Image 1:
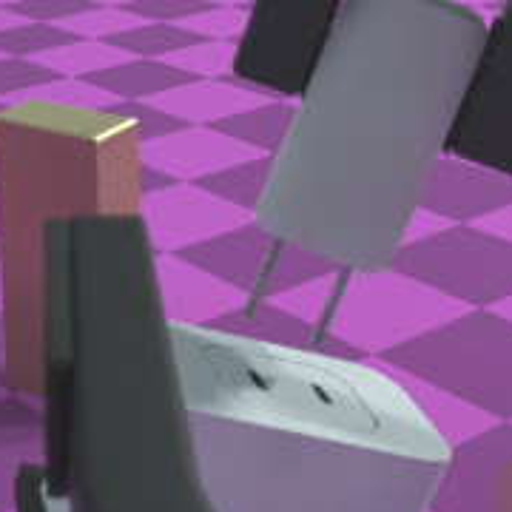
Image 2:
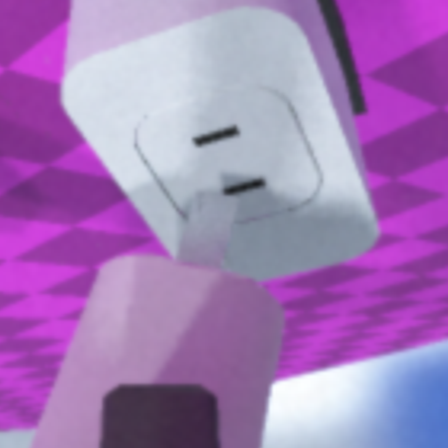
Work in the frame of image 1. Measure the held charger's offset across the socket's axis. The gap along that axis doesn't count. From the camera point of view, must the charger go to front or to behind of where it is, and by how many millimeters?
To front, 2 mm
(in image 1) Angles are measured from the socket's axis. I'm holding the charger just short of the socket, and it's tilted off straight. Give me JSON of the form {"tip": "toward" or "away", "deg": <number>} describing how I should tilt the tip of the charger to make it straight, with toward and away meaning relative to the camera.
{"tip": "away", "deg": 15}
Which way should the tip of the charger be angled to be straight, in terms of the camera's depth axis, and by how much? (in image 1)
Away from the camera, 15°
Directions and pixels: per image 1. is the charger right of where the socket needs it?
no
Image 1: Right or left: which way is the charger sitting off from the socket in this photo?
left
